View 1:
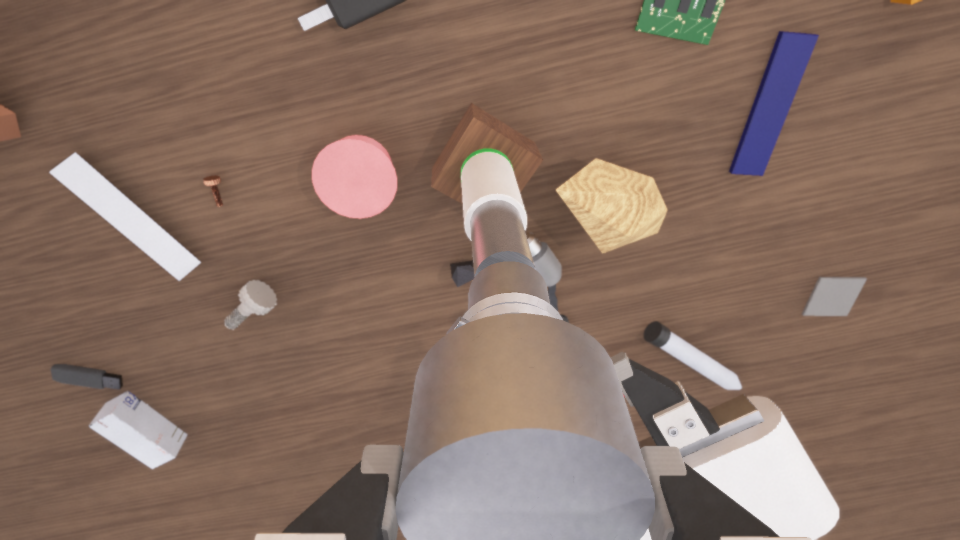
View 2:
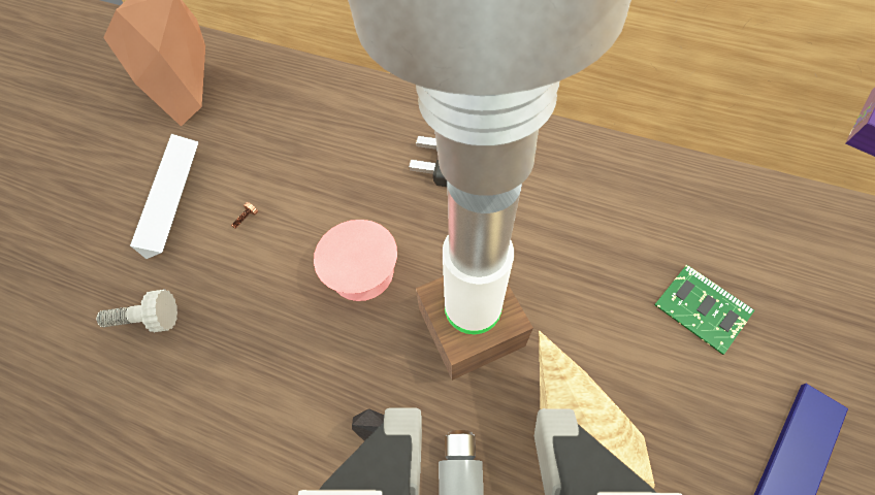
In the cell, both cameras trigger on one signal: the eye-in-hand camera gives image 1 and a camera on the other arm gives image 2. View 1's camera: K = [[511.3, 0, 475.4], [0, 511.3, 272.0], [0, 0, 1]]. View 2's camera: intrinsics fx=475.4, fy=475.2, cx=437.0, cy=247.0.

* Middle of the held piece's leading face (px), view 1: [508, 294]
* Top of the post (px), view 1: [505, 278]
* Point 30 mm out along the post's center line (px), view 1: [514, 325]
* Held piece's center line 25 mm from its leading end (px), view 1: [511, 337]
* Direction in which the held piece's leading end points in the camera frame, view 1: [0.01, -0.53, 0.85]
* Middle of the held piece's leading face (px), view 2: [486, 158]
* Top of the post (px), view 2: [484, 182]
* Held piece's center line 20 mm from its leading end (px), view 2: [486, 108]
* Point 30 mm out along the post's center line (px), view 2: [490, 115]
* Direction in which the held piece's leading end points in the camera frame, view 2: [0.08, 0.51, 0.85]
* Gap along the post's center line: 11.7 mm
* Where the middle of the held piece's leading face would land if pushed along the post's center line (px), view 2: [483, 181]
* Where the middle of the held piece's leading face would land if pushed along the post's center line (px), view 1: [504, 277]

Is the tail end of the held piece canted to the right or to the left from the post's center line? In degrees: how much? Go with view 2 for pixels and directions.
Left, 3°

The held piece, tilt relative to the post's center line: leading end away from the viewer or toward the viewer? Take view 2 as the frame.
Toward

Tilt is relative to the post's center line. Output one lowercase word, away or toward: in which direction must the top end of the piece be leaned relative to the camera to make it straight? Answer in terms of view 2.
toward
